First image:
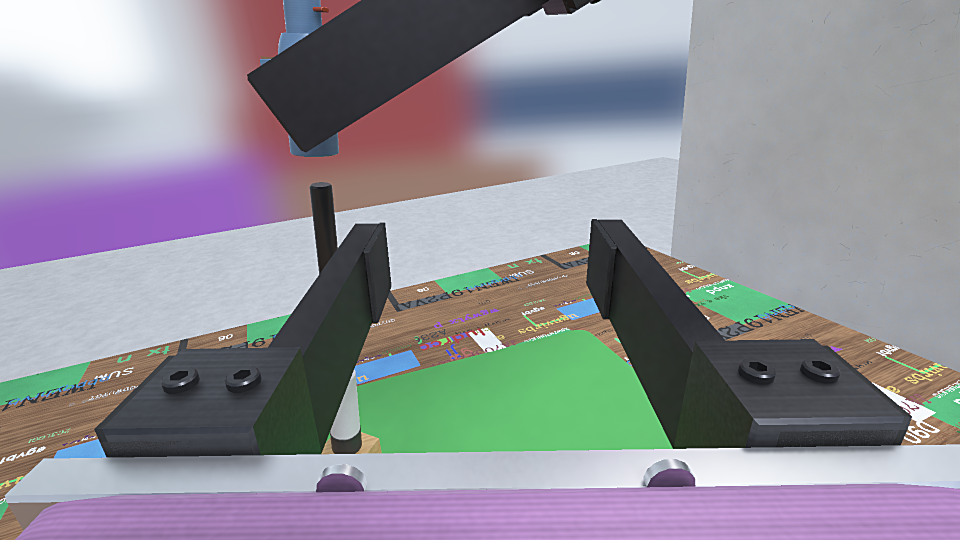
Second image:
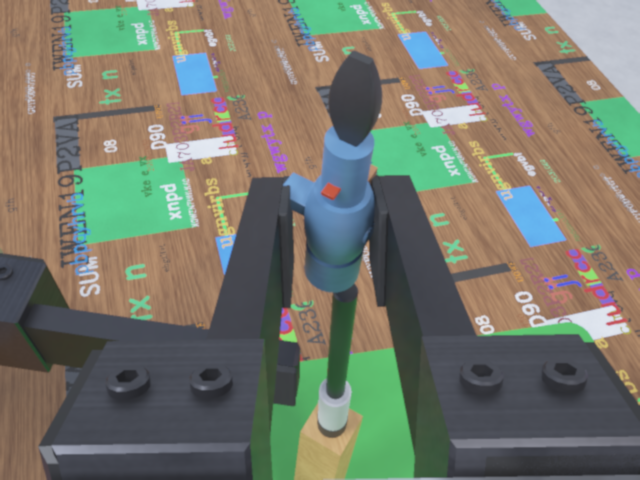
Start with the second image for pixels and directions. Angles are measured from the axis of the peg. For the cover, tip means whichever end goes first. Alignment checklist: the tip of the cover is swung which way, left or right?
left
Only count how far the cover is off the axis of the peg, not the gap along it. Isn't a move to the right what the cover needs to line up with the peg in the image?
Yes
